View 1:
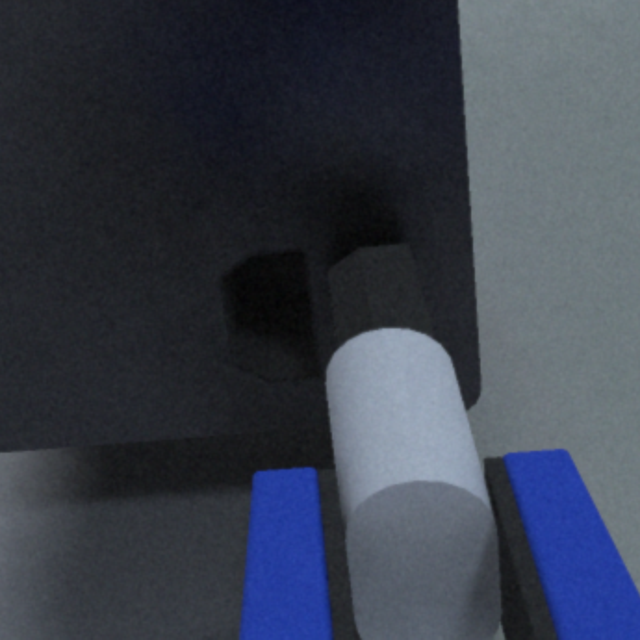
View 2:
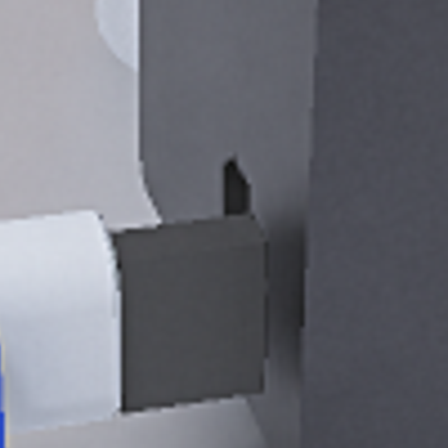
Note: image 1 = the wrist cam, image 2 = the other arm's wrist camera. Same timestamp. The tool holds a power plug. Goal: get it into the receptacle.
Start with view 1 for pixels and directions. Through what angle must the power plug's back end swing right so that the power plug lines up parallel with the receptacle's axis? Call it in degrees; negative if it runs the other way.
0.0
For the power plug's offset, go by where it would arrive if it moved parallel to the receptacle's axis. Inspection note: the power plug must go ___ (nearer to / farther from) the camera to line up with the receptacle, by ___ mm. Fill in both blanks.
Farther from, 1 mm
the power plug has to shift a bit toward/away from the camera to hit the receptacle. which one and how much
away, 1 mm
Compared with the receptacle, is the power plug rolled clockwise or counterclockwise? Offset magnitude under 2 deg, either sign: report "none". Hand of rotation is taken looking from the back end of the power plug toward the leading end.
none
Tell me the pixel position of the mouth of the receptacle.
[270, 318]
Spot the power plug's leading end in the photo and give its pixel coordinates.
[373, 309]
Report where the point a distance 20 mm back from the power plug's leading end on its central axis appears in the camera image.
[402, 462]
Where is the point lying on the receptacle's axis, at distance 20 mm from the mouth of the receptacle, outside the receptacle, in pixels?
[278, 468]
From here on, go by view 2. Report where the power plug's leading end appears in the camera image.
[254, 293]
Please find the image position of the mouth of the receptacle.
[235, 239]
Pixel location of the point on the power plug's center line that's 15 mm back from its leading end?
[98, 315]
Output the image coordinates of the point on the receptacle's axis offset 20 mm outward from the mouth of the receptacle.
[35, 267]
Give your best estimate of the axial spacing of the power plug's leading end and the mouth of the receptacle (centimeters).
0.1 cm
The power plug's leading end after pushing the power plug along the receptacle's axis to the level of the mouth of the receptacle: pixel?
[267, 291]
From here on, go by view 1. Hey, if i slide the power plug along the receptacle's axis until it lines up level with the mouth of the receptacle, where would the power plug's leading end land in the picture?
[371, 301]
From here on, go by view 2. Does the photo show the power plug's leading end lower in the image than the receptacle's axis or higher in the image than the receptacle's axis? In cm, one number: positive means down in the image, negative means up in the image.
0.5
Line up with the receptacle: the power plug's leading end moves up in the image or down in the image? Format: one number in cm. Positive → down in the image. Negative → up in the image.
-0.5
